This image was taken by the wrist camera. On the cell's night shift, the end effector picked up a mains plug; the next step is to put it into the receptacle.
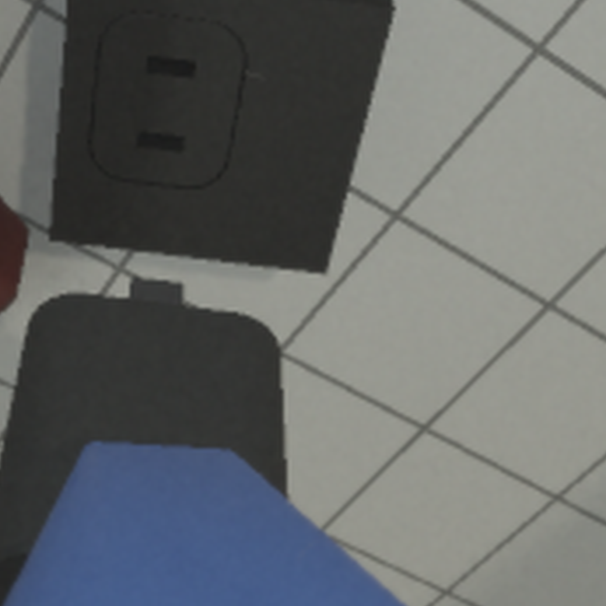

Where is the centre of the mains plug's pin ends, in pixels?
(150, 326)
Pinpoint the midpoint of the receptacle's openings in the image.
(165, 105)
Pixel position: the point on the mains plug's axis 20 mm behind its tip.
(141, 432)
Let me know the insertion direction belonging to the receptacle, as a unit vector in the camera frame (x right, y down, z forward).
[0.04, -0.67, 0.74]
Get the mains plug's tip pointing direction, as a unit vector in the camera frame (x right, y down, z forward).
[0.05, -0.67, 0.74]
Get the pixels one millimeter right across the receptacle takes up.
6.4
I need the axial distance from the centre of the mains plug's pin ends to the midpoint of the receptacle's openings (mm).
58.5 mm
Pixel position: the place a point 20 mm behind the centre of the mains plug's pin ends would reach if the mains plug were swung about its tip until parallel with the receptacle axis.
(143, 432)
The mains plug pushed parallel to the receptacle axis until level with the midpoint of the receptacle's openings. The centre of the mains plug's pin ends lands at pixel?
(163, 107)
